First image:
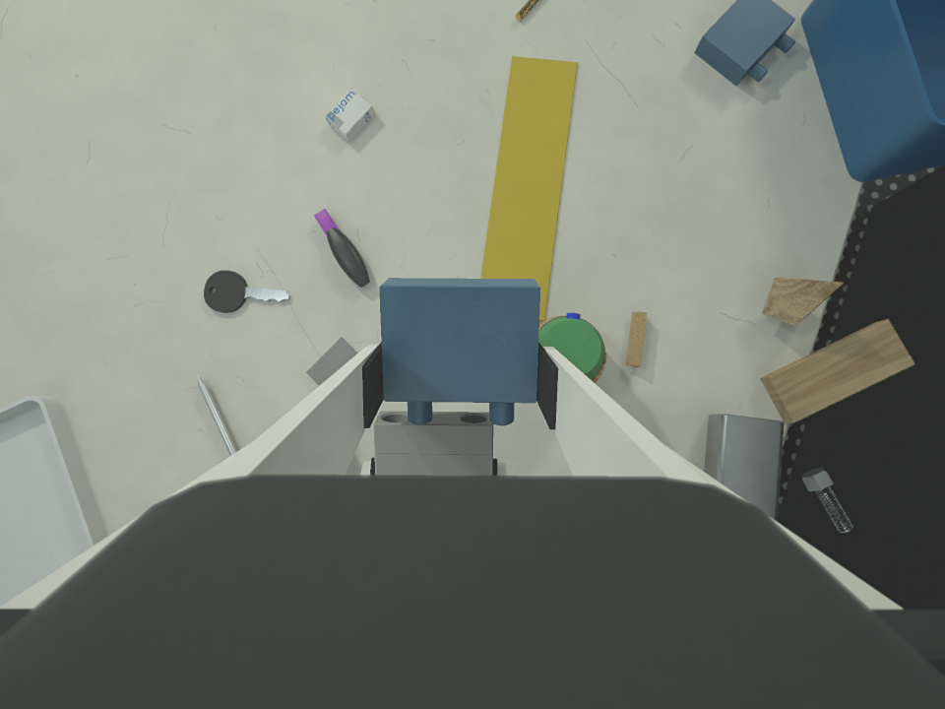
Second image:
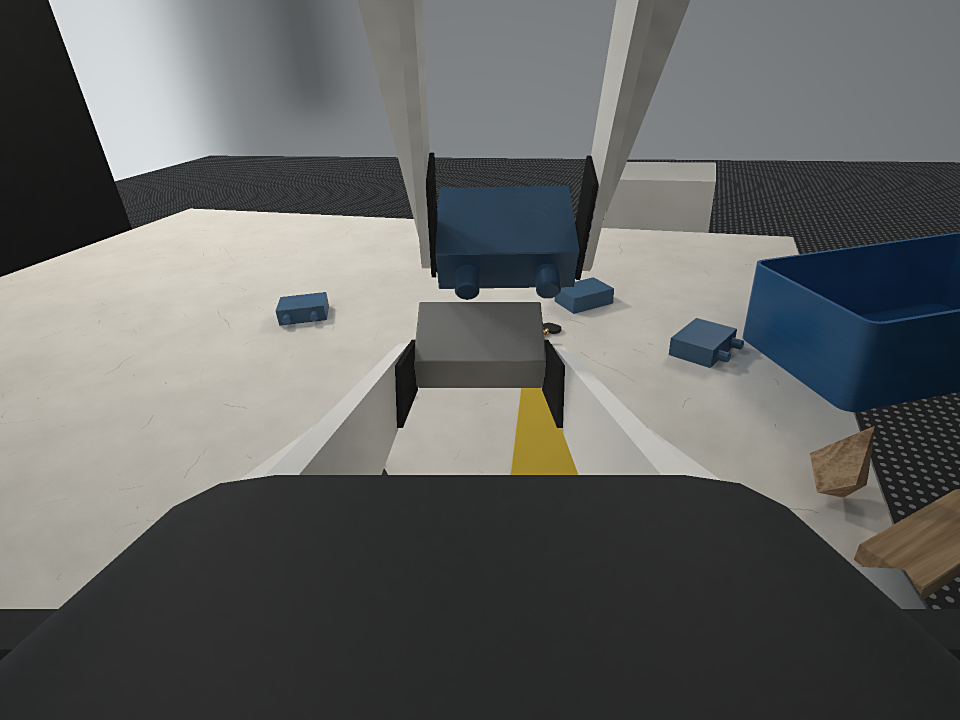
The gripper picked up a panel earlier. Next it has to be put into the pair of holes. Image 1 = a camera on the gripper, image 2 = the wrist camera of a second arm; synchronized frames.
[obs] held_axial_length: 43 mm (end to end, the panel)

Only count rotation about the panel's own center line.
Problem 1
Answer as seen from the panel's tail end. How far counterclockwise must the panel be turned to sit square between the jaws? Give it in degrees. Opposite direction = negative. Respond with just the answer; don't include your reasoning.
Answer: 2
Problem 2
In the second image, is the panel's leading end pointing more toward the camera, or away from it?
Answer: toward
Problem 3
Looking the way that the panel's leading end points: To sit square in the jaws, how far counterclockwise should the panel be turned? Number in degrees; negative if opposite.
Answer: 2
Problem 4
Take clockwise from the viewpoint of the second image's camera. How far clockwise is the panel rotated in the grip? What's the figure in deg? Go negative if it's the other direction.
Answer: -2
